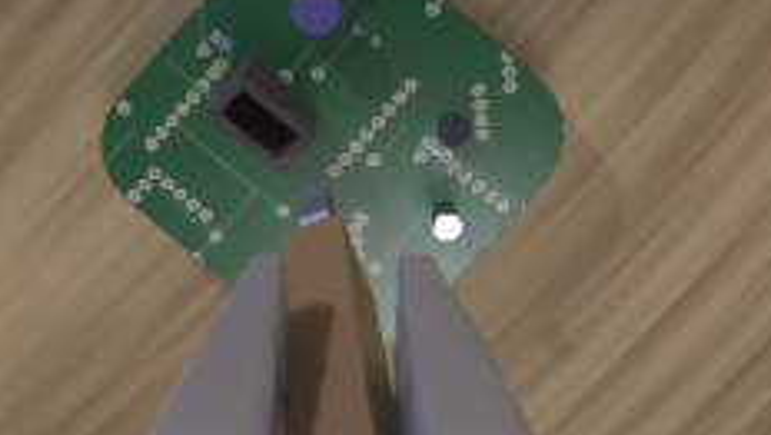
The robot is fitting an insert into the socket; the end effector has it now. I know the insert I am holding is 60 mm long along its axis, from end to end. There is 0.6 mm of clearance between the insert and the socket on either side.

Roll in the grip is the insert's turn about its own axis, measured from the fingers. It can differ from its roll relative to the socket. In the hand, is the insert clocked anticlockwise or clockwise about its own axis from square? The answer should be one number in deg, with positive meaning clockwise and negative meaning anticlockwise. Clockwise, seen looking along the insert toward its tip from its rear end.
-20

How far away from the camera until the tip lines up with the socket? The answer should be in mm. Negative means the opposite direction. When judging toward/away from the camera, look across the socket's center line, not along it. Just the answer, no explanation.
-5.4

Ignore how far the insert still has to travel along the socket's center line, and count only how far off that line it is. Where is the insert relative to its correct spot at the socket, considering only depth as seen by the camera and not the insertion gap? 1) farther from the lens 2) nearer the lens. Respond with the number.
1

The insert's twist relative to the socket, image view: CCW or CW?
CW

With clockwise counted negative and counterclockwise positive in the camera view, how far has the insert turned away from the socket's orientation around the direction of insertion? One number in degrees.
-30°

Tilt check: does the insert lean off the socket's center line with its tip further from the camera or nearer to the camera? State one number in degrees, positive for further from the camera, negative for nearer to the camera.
-4

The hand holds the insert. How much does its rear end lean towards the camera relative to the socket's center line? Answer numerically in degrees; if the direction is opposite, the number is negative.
-4

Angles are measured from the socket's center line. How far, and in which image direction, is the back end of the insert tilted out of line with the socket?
4° to the right
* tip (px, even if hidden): [323, 215]
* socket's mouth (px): [260, 125]
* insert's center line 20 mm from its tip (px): [333, 298]
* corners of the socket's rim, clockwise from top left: [241, 88], [301, 137], [279, 162], [219, 113]

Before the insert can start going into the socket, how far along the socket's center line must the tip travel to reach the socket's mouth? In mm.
Hard to tell when looking along the axis: probably 10 to 25 mm. A side view would help.
